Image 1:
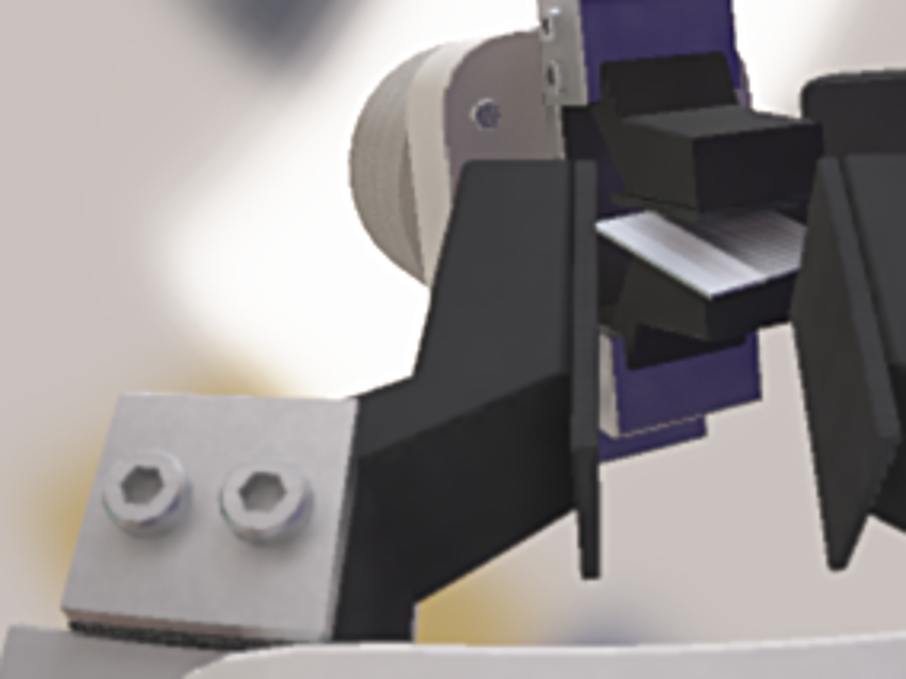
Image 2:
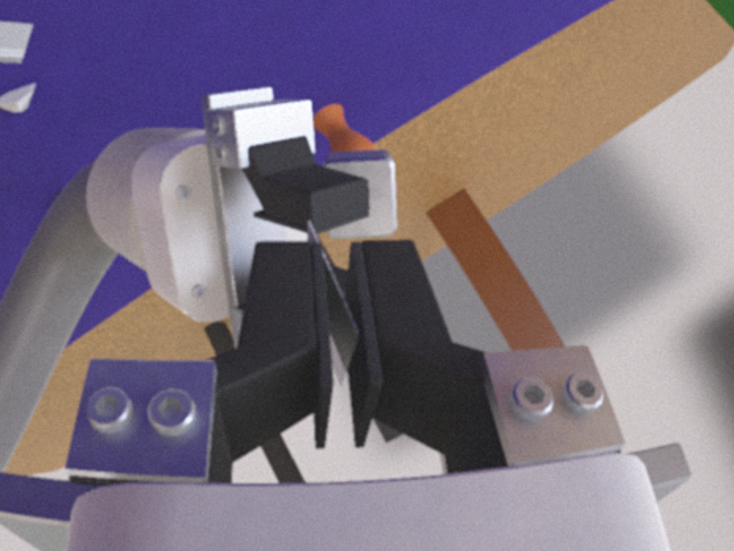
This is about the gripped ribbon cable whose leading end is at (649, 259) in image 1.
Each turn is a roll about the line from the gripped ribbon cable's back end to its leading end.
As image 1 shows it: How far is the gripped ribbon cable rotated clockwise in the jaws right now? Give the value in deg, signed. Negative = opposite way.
18
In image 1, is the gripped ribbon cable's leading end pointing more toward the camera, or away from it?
Toward
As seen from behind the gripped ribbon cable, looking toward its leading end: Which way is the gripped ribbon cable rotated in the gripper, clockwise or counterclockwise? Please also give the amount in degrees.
18° counterclockwise
